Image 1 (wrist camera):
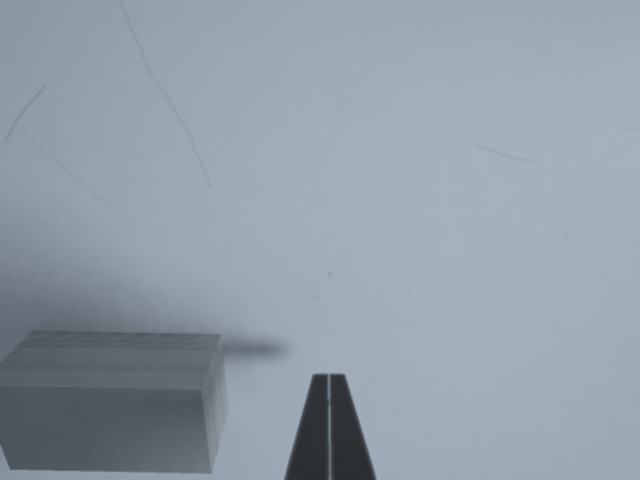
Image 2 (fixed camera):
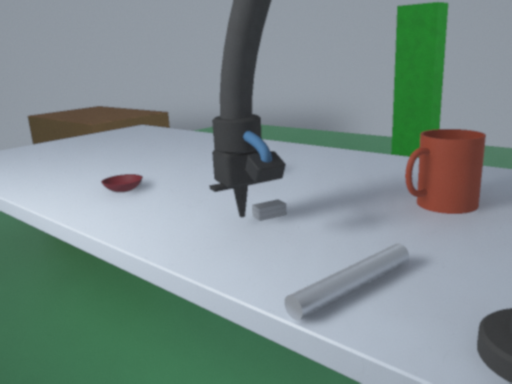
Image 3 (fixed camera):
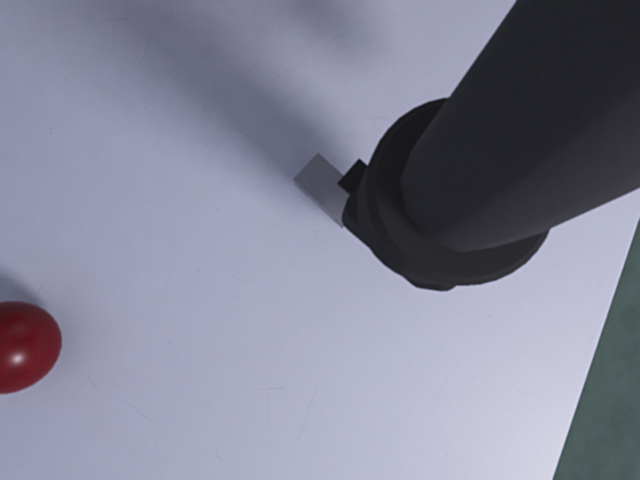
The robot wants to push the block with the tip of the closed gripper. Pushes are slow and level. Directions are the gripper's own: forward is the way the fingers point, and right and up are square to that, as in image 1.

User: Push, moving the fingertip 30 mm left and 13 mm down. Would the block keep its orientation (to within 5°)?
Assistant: No

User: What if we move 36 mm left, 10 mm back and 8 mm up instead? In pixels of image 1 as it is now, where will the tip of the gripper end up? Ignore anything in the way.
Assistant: [151, 384]

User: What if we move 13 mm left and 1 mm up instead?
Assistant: [269, 377]

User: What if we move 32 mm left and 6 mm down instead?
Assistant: [193, 401]
